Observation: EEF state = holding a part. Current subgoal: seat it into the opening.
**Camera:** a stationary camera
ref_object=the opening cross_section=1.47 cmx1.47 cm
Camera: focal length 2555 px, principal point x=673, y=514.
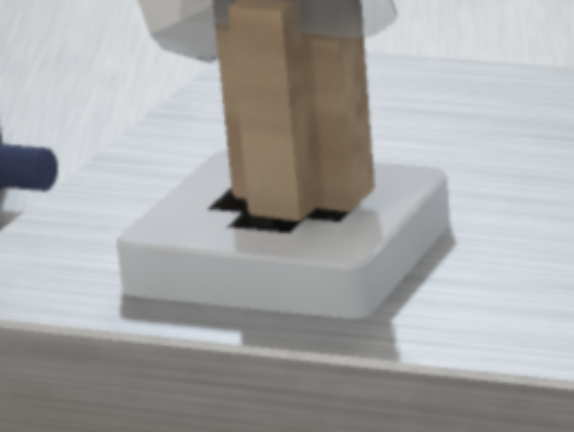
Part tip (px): x=304, y=194
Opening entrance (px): x=285, y=203
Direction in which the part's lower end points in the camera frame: [0.01, 0.87, 0.49]
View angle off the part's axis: 68 degrees
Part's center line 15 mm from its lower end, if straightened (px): x=292, y=60
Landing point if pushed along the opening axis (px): x=305, y=207
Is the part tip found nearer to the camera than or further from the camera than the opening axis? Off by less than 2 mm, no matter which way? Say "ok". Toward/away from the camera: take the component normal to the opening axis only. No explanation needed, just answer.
ok
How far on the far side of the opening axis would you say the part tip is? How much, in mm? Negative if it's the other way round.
-1
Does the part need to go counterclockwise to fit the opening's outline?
Yes
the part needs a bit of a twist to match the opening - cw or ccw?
ccw
